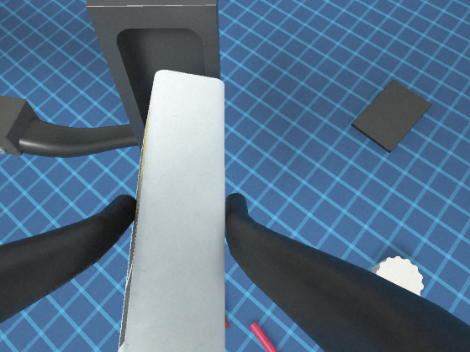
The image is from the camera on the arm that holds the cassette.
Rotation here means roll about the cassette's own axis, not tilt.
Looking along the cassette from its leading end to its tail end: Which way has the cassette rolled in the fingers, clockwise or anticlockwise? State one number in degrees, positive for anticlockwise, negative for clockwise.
+16
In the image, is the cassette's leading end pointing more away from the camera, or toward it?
away
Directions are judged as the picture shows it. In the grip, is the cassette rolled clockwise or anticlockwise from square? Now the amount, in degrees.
16° clockwise
